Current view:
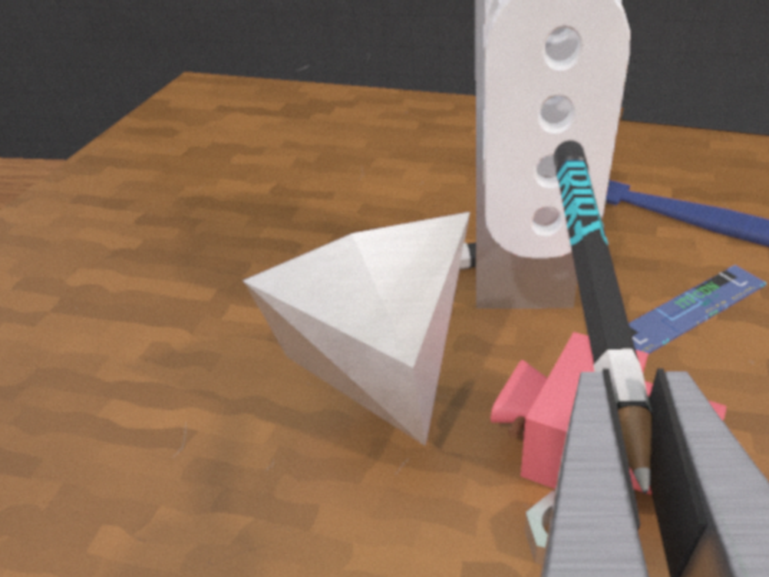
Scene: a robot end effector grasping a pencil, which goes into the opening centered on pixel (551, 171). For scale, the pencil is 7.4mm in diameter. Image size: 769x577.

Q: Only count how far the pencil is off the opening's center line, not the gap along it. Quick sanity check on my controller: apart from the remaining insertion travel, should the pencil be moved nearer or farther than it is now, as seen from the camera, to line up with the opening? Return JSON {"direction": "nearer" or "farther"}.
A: {"direction": "farther"}
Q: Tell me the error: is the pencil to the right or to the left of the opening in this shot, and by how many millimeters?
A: To the right, 5.0 millimeters
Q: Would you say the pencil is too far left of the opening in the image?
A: No
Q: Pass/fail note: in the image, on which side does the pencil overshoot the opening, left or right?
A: Right
